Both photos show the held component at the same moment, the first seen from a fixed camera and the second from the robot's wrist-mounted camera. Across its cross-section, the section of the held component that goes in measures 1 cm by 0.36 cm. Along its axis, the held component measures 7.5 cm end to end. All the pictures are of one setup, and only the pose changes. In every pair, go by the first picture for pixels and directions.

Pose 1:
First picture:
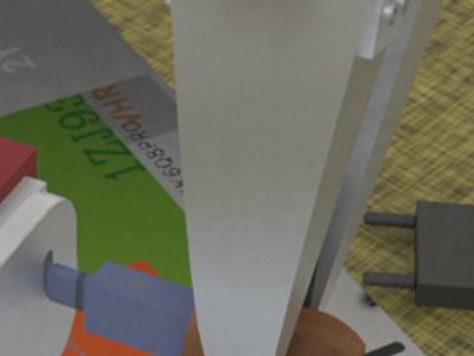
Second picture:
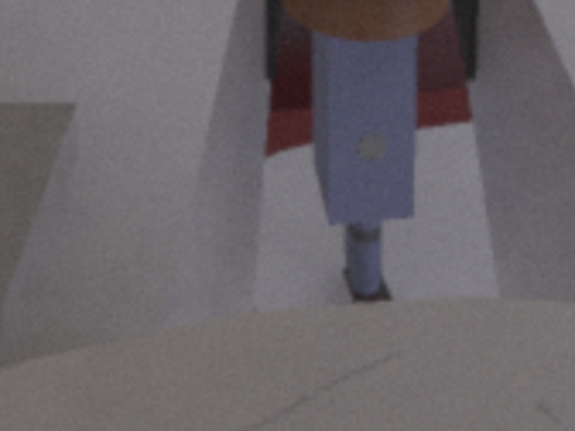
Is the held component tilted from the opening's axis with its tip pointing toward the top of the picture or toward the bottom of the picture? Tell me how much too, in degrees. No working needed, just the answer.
0 degrees
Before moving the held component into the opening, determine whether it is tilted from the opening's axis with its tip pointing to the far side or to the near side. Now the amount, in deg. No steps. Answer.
0 degrees
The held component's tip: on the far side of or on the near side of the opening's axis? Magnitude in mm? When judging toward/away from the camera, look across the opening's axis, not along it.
2.1 mm to the far side
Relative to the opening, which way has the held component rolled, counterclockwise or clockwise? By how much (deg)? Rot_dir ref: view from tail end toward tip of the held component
5 degrees clockwise
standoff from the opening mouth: 0.2 mm

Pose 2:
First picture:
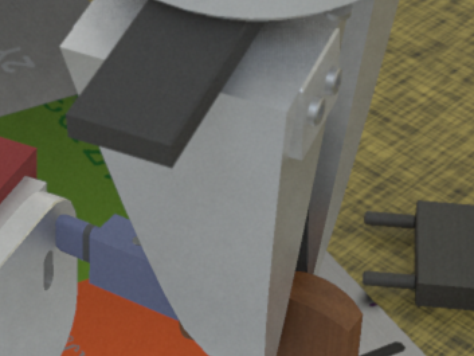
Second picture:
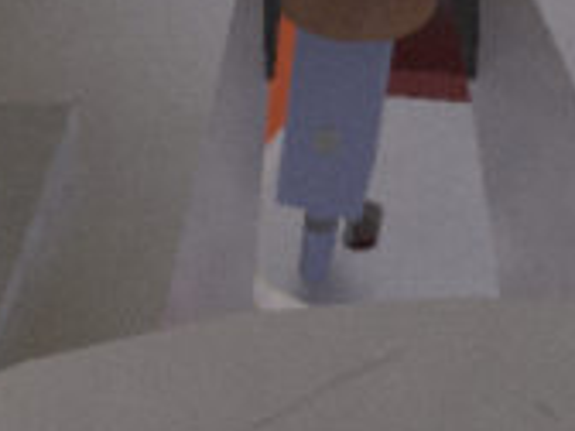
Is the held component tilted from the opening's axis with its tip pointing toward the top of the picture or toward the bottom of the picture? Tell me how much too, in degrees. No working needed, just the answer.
4 degrees up
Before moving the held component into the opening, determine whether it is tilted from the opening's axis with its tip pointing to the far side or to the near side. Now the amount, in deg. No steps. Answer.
6 degrees to the far side
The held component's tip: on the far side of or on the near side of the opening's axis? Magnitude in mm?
2.3 mm to the near side
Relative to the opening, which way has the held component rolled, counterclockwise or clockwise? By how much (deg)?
1 degree clockwise
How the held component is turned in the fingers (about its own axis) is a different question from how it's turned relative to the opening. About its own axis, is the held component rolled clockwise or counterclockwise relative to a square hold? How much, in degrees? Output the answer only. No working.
11 degrees clockwise
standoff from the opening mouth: 0.4 mm

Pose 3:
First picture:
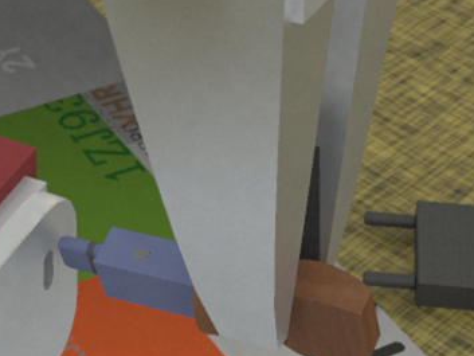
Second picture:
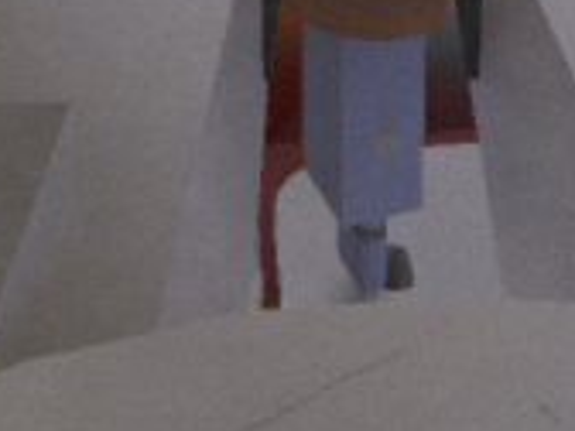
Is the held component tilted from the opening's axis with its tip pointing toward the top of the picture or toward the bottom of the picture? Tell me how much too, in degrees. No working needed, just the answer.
4 degrees down
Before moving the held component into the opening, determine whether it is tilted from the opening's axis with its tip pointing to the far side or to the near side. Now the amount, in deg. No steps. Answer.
6 degrees to the far side
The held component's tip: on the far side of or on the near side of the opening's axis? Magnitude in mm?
1.0 mm to the far side
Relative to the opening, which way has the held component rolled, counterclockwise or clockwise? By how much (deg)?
17 degrees counterclockwise
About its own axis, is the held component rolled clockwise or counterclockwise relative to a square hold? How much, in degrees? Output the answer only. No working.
22 degrees counterclockwise
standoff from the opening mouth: 1.8 mm
